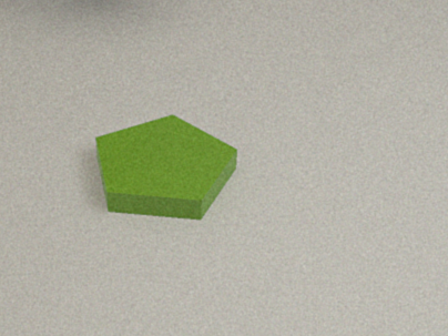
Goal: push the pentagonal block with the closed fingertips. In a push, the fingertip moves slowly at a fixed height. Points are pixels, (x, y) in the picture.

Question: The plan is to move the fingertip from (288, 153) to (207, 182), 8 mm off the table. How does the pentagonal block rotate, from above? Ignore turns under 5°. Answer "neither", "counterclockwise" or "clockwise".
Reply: clockwise
